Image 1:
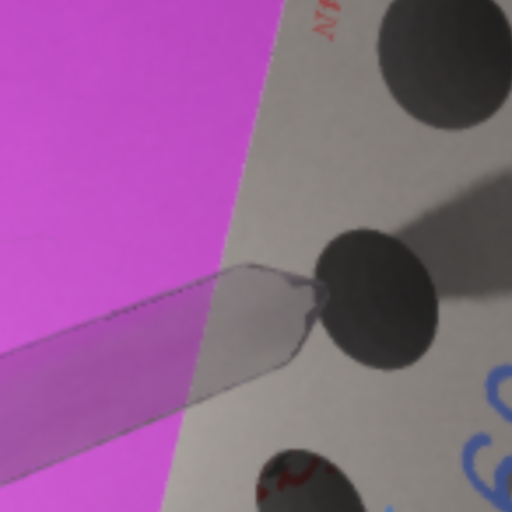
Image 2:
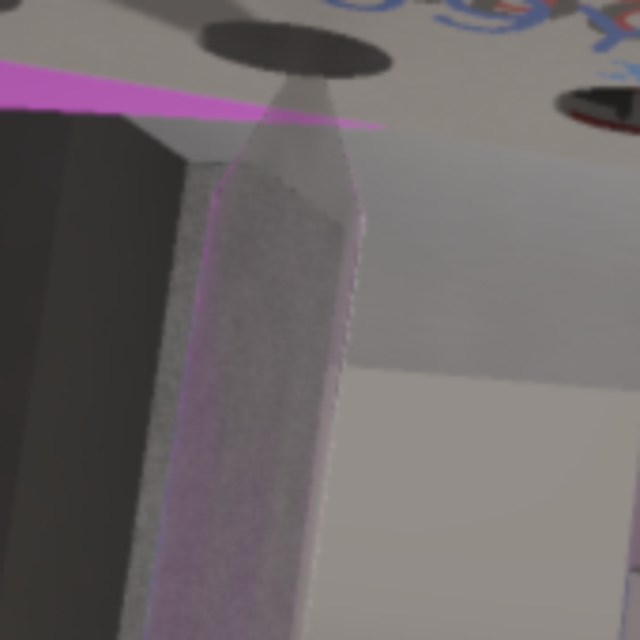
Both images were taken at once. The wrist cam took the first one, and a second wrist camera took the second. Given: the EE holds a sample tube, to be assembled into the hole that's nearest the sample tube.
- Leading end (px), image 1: (317, 292)
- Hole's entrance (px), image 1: (373, 299)
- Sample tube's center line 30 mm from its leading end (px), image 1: (92, 382)
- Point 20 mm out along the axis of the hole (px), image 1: (207, 354)
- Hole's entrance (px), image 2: (292, 50)
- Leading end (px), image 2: (307, 78)
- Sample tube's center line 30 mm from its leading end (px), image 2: (239, 536)
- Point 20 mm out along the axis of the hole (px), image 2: (248, 366)
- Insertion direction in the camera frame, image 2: [0.14, -0.98, 0.17]
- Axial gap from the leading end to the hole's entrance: 0.3 mm
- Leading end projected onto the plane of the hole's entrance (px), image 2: (308, 74)
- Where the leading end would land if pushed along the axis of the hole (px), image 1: (319, 291)
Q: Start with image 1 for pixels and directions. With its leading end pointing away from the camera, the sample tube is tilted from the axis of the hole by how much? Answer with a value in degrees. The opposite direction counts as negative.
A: 5
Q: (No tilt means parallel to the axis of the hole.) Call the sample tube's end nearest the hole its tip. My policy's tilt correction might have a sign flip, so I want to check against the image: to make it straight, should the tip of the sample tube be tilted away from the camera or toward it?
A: The tip should be tilted toward the camera.
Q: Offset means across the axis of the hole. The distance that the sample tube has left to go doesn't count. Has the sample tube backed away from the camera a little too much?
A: Yes
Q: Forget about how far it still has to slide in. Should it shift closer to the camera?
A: Yes
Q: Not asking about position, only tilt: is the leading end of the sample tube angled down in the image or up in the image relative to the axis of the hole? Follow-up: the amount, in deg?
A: Up, 3 degrees
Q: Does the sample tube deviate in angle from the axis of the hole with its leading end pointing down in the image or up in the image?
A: Up
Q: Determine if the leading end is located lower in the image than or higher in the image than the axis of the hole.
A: Higher
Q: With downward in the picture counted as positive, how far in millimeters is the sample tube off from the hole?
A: -2.2 mm
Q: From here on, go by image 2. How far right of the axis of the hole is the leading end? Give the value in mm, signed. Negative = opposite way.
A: 1.2
